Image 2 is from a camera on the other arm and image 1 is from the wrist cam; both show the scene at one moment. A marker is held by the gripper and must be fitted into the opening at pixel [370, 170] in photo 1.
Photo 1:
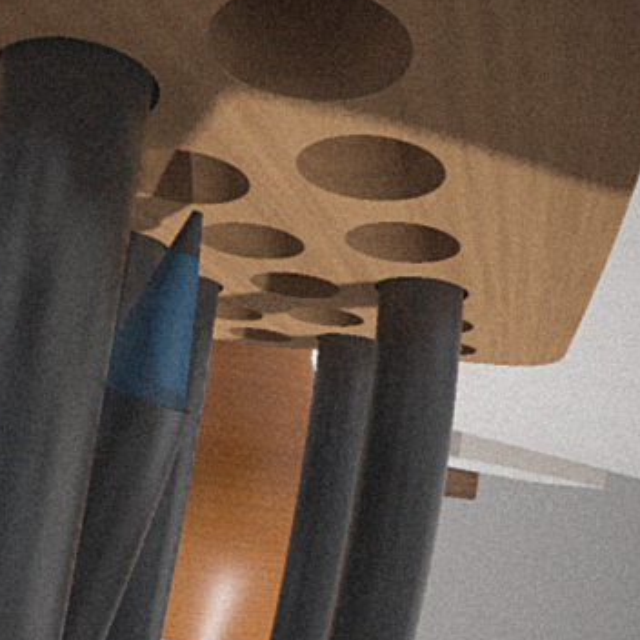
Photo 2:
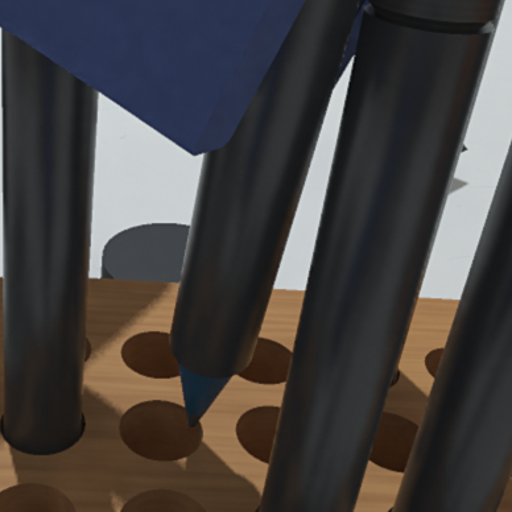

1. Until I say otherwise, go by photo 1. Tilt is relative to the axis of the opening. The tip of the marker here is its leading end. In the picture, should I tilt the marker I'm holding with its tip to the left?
Yes

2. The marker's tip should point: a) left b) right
a

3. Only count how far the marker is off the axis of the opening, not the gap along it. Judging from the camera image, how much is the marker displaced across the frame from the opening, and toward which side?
15.0 mm toward the left

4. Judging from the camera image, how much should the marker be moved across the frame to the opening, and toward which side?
15.0 mm toward the right

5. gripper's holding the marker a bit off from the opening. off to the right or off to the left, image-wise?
to the left

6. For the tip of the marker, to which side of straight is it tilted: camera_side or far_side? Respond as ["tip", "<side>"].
["tip", "camera_side"]

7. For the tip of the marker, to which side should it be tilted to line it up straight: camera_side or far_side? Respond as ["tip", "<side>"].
["tip", "far_side"]

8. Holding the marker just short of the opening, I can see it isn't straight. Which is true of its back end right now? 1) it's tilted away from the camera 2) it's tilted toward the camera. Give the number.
1

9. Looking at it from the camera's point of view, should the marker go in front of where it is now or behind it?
front
